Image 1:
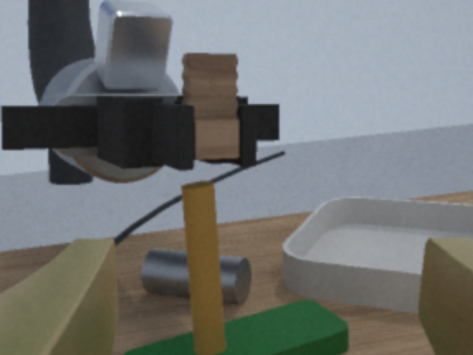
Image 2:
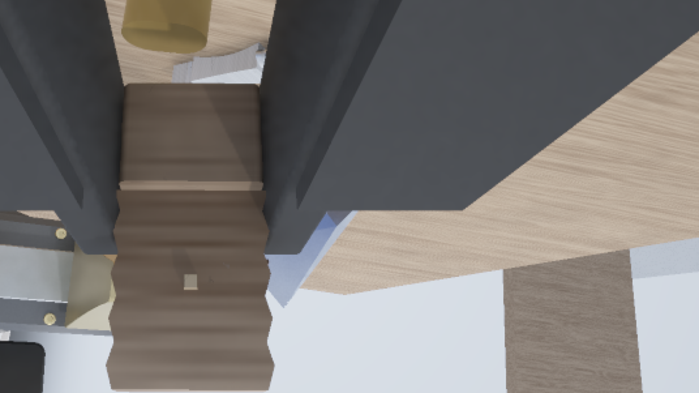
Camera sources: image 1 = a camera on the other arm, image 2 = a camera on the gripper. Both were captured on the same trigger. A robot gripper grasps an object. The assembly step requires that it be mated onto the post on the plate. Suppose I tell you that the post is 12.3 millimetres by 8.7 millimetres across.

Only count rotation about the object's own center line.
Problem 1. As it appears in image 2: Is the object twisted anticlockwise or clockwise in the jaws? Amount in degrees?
0°
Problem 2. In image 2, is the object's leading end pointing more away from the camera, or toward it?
away
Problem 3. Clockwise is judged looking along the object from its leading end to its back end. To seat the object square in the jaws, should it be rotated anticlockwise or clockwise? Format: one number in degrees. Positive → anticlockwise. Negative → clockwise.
0
